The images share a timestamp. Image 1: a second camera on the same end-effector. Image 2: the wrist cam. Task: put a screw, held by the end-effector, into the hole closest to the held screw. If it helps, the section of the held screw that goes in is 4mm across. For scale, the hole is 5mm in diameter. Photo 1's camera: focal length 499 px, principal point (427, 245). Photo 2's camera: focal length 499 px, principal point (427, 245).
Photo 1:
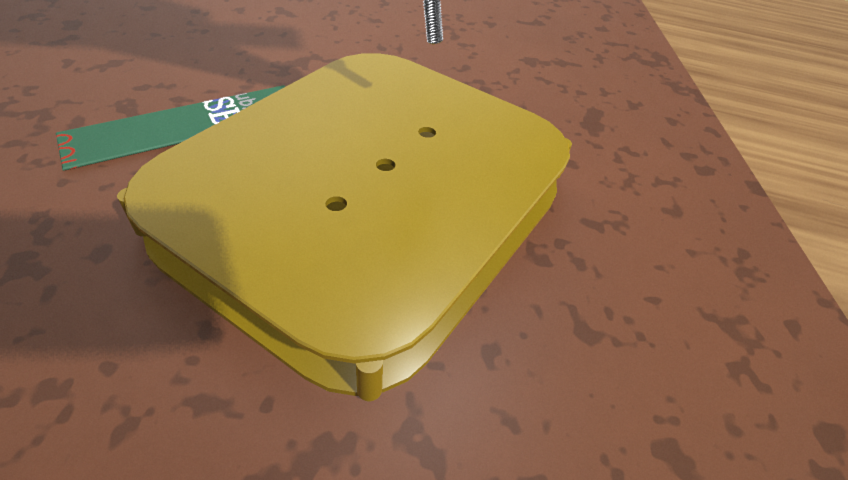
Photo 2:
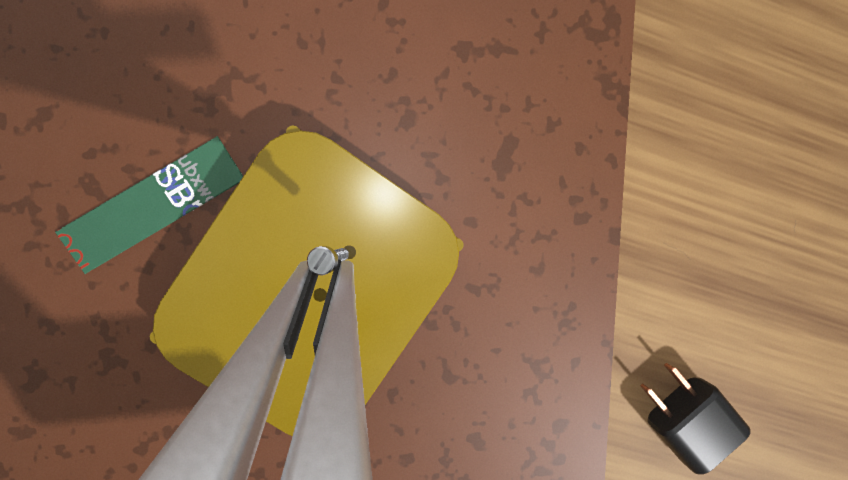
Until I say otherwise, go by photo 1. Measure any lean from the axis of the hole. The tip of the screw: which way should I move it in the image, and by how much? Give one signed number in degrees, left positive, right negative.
10.3°

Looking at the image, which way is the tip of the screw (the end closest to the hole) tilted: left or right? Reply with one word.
right

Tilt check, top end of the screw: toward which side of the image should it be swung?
Right

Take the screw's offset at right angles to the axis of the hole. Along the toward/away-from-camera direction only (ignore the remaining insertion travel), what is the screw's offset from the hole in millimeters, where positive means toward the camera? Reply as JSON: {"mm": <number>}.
{"mm": -2.2}
